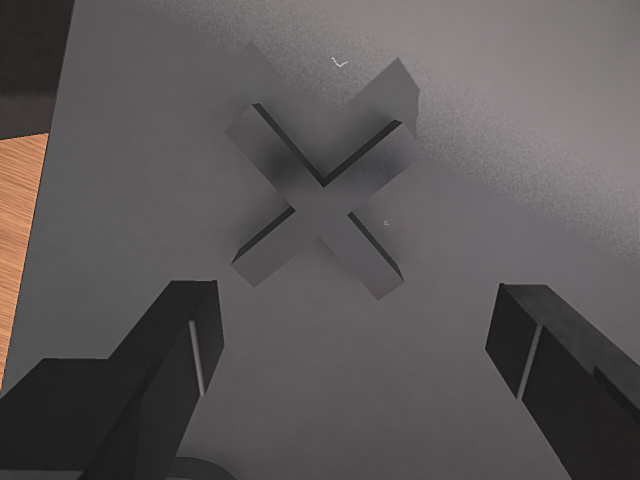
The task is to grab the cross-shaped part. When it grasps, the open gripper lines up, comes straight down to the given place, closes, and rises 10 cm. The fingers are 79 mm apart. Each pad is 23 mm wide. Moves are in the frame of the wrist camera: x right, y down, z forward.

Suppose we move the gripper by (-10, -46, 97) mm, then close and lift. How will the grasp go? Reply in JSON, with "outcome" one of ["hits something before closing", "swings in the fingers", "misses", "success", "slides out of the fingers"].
{"outcome": "success"}

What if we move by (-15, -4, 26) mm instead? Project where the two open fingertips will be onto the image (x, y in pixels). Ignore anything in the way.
(199, 288) and (416, 291)

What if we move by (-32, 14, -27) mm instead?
(40, 404) and (401, 409)
